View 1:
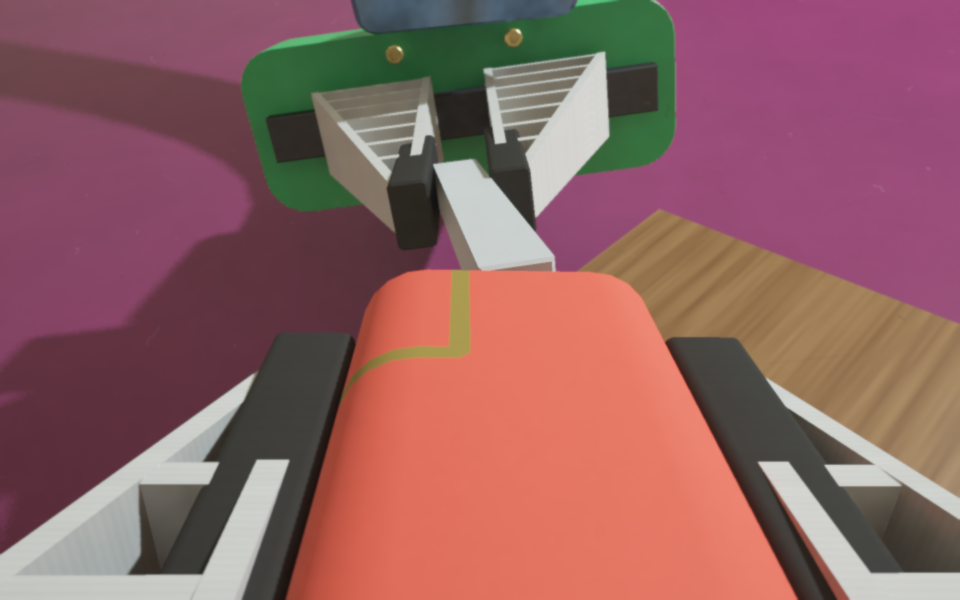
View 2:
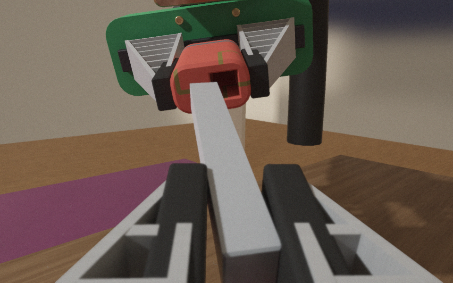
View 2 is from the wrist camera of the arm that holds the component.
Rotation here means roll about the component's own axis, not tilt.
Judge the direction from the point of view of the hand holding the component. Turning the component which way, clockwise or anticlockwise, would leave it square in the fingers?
Clockwise
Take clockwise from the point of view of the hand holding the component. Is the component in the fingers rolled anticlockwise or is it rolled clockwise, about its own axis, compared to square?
Anticlockwise
